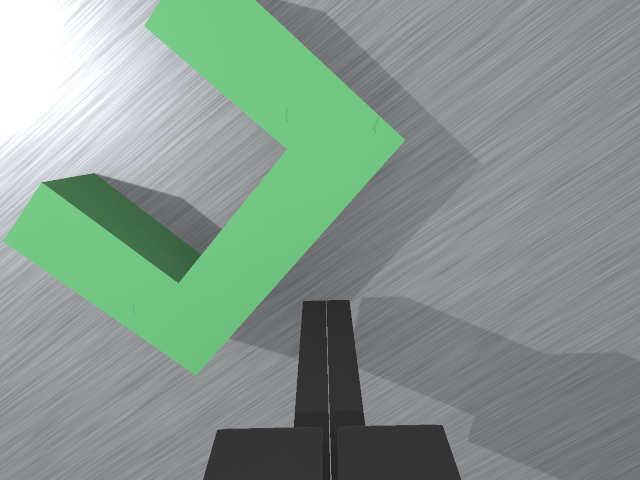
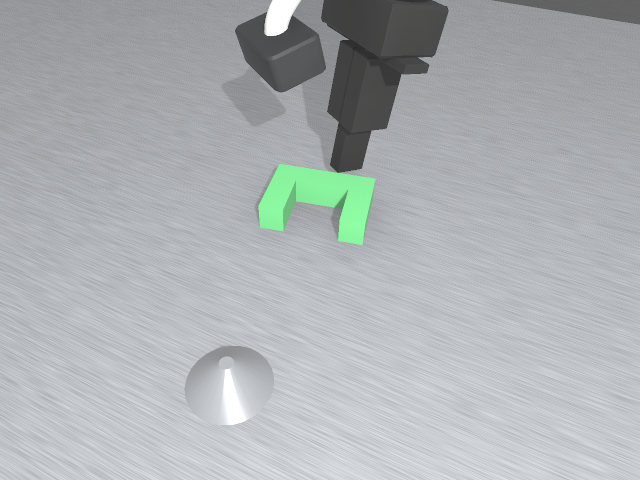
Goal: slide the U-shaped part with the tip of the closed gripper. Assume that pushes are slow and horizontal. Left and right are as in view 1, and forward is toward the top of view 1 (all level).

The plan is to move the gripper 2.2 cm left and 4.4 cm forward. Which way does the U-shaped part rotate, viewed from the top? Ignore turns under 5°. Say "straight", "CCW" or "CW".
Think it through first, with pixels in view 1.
The push goes from (327, 335) to (235, 168).
In view 1, it goes mostly up.
The center of mass is at (225, 199).
The push's line passes right of the center of mass.
Pushing up, right of the center of mass, turns it counterclockwise.
Answer: CCW

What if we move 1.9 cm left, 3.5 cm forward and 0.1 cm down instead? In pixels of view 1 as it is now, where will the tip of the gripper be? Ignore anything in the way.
(251, 206)

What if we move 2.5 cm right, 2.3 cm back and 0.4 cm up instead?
(417, 418)
